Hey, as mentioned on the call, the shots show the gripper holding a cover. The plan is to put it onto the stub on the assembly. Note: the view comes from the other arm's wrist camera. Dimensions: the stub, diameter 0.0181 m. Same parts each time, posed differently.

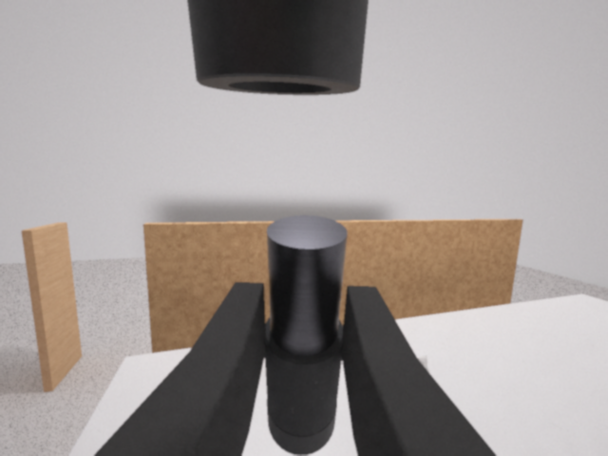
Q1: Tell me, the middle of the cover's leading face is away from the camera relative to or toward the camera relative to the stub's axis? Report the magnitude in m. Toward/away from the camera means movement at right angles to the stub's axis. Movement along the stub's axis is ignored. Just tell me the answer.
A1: toward, 0.0004 m
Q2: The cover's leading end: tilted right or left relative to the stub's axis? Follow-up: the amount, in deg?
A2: 0°
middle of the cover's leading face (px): (280, 88)
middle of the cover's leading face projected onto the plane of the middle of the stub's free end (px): (282, 230)
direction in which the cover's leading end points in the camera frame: [-0.03, 0.92, 0.38]

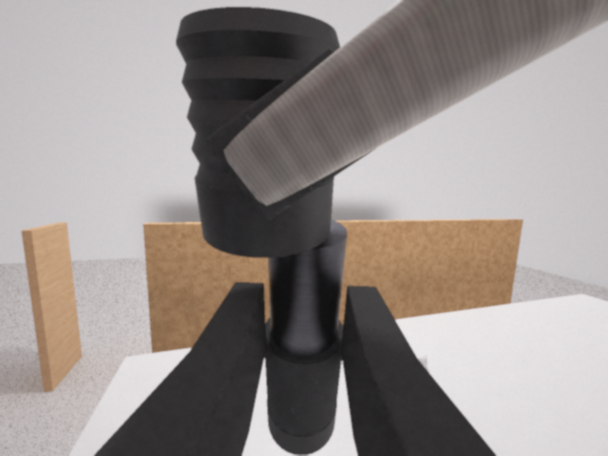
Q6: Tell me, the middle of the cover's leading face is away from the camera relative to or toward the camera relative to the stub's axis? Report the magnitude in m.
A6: away, 0.0011 m
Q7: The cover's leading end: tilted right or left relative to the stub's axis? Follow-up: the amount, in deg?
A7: 0°
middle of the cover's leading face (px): (268, 227)
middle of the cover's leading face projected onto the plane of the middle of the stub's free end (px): (268, 227)
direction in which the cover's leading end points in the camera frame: [-0.02, 0.91, 0.41]

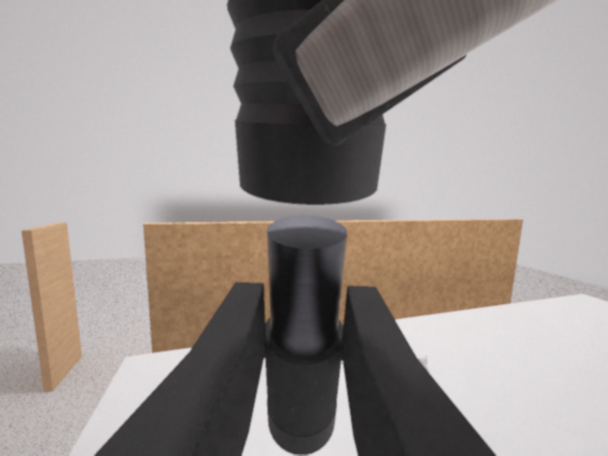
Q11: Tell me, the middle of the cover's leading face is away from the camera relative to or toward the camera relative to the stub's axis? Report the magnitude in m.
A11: 0.0000 m
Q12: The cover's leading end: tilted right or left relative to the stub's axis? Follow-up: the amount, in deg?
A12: 0°
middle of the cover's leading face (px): (308, 183)
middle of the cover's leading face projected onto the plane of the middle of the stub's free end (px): (307, 229)
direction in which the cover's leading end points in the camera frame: [-0.02, 0.91, 0.41]

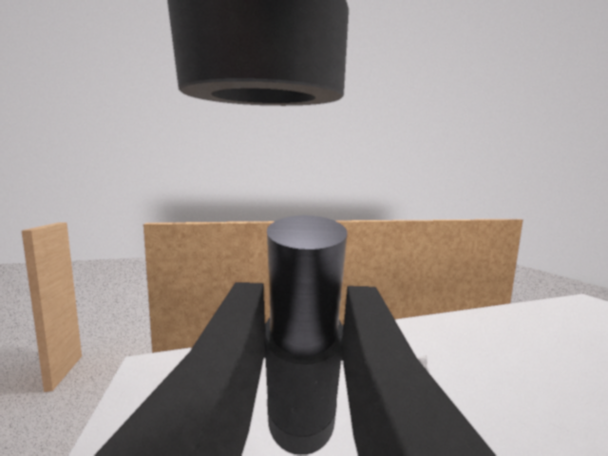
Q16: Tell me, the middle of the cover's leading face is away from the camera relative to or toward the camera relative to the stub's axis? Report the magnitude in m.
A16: toward, 0.0011 m
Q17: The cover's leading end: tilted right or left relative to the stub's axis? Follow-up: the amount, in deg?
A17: 0°
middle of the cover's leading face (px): (264, 97)
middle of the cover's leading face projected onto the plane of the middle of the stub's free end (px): (269, 231)
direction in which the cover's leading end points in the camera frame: [-0.02, 0.94, 0.33]

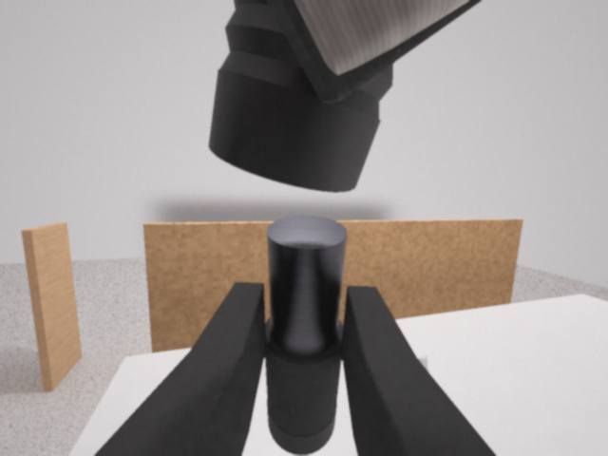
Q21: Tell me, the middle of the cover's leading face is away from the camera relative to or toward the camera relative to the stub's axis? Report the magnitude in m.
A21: toward, 0.0030 m
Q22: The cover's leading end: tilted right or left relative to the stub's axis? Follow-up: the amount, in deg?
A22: left, 14°
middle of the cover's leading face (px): (285, 164)
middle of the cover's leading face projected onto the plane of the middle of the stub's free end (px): (286, 235)
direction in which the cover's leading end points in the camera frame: [-0.27, 0.87, 0.40]

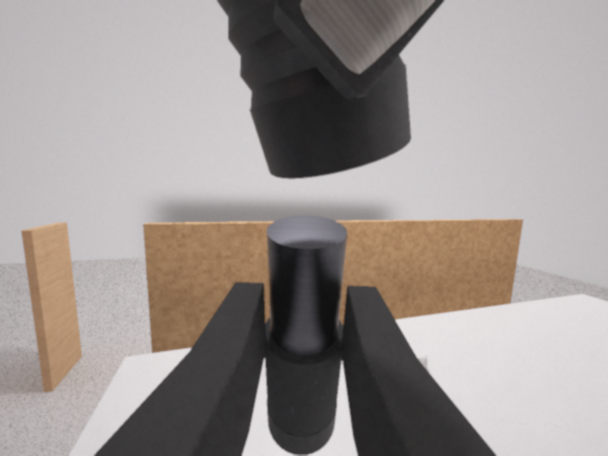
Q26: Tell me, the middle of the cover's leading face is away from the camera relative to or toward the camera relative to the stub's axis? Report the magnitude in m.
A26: away, 0.0011 m
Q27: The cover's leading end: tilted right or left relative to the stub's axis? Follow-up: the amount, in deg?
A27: right, 16°
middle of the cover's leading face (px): (336, 153)
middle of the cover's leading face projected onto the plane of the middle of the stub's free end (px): (331, 228)
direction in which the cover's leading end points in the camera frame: [0.25, 0.86, 0.44]

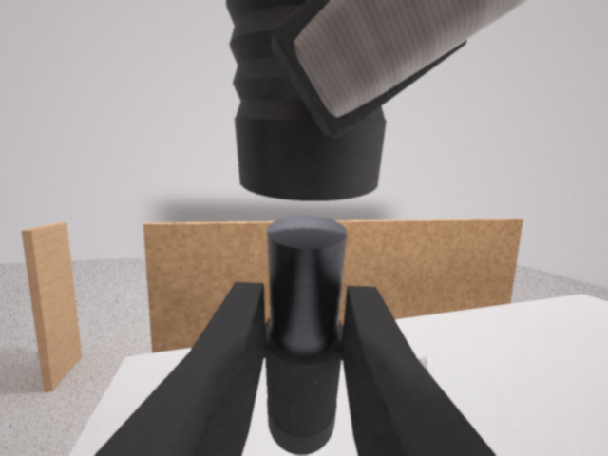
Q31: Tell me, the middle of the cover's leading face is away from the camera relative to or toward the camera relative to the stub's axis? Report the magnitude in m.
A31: away, 0.0001 m
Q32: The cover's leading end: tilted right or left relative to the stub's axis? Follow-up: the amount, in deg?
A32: 0°
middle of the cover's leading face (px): (308, 181)
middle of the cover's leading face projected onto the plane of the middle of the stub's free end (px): (307, 229)
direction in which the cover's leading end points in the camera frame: [-0.02, 0.91, 0.41]

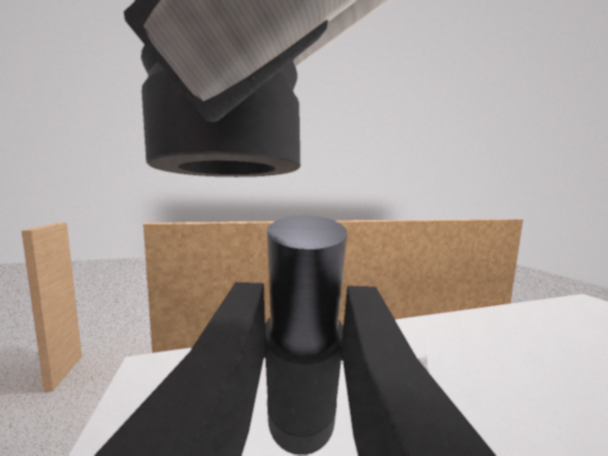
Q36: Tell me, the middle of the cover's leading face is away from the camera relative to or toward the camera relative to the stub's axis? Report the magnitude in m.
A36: toward, 0.0001 m
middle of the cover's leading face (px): (229, 168)
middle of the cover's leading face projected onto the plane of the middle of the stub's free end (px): (235, 232)
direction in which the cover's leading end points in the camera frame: [0.02, 1.00, 0.08]
